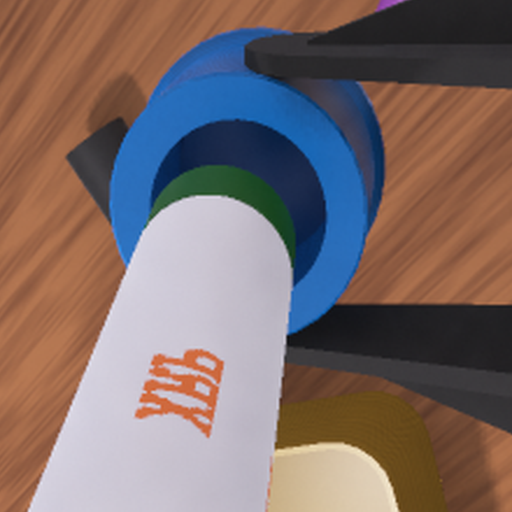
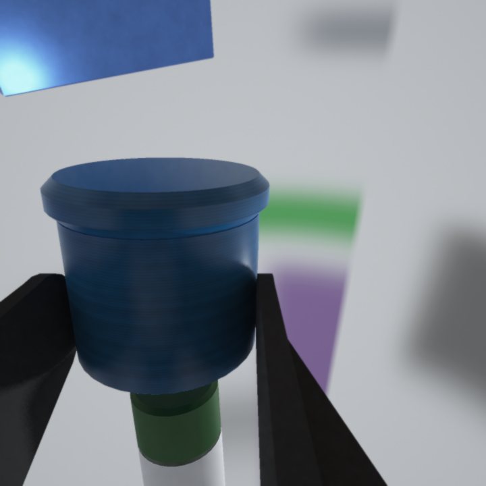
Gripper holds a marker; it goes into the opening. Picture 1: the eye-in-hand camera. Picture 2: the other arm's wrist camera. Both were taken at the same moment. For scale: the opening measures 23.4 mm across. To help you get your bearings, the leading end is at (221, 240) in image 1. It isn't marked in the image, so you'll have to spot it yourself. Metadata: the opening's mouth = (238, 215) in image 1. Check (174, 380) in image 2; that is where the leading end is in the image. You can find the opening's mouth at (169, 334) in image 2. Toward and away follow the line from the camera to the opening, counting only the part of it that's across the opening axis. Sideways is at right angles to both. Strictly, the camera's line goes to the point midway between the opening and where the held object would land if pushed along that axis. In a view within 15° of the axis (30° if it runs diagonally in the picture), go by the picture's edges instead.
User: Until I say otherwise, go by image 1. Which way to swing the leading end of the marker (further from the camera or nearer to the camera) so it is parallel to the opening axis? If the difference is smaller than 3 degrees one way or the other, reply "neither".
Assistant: neither
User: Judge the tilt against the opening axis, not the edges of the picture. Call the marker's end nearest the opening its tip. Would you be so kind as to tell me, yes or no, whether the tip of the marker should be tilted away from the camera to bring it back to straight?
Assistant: Yes
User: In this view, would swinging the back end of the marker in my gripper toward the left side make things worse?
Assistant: No
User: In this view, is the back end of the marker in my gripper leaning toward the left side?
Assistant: No
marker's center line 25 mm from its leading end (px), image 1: (203, 313)
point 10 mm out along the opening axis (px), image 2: (172, 375)
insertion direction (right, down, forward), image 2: [0.02, -0.94, -0.34]
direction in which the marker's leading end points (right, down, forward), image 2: [-0.04, -0.95, -0.30]
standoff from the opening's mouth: 0.012 m
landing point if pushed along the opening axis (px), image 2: (171, 332)
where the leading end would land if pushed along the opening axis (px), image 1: (233, 217)
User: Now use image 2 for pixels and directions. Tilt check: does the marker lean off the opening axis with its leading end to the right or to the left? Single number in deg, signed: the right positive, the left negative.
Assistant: -3
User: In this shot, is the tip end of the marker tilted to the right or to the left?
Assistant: It's tilted to the left.
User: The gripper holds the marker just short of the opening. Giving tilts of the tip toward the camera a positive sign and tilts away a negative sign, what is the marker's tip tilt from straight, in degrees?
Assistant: -3°
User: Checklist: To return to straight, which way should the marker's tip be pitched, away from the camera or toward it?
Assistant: The tip should be pitched 3° toward the camera.
